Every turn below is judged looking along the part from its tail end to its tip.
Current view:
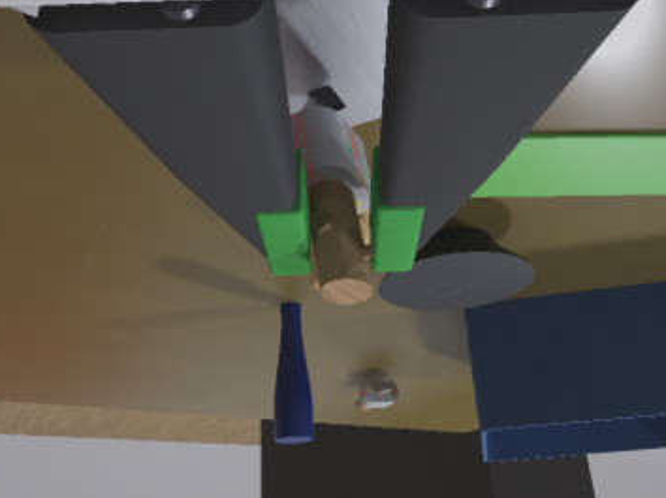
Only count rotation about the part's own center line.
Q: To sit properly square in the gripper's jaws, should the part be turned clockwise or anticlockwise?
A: clockwise
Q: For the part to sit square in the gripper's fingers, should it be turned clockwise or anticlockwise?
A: clockwise
